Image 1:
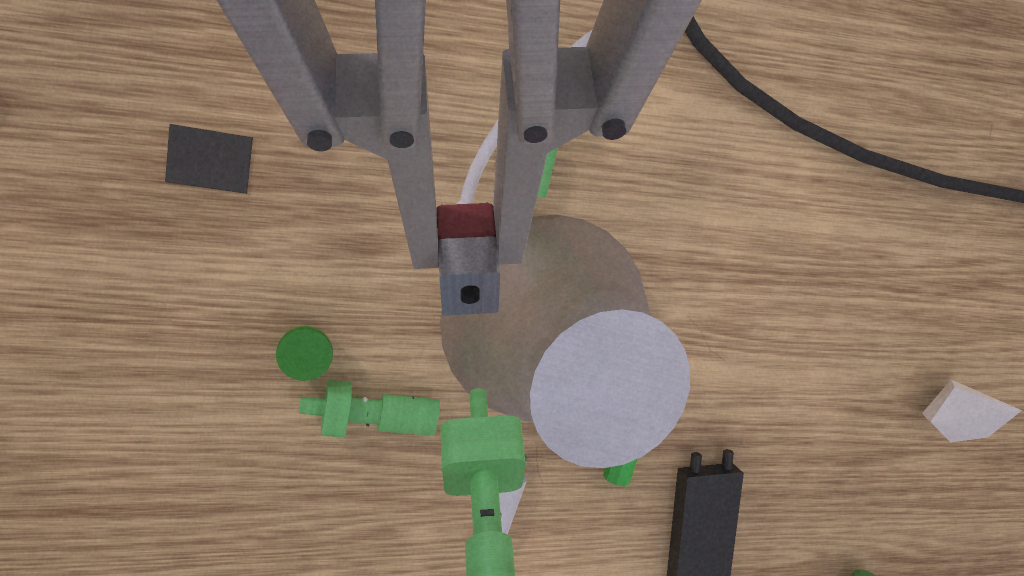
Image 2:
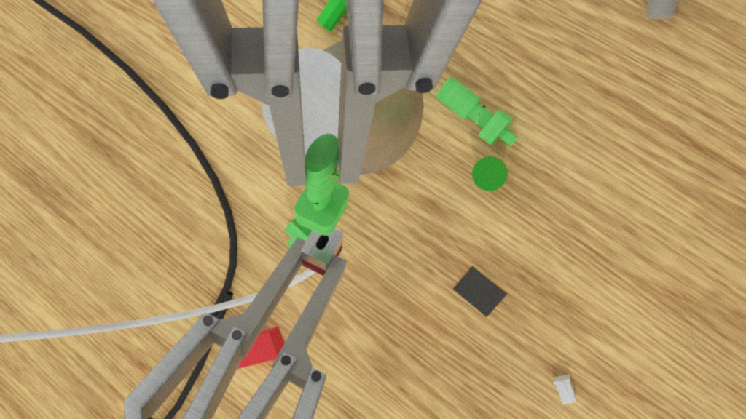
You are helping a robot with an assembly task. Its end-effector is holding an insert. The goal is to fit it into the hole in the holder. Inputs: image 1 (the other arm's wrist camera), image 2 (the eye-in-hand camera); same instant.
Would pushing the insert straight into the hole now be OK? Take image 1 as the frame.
Yes. It's lined up and straight, so push it straight in.
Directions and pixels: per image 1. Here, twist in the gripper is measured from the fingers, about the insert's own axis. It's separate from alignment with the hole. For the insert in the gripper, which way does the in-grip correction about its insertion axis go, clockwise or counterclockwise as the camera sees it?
counterclockwise
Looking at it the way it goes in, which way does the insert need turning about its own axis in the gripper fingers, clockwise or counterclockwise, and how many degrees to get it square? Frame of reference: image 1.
31° counterclockwise
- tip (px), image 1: (477, 395)
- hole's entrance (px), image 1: (470, 294)
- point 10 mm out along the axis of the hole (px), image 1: (472, 328)
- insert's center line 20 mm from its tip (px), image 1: (483, 478)
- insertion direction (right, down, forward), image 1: [-0.09, -0.82, 0.56]
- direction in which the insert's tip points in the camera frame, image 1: [-0.09, -0.82, 0.56]
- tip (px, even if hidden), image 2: (322, 219)
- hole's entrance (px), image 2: (322, 241)
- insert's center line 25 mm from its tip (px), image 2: (322, 194)
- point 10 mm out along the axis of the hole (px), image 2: (322, 234)
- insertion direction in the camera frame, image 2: [-0.07, 0.41, 0.91]
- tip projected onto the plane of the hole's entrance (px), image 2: (322, 242)
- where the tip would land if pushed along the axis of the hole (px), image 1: (470, 294)
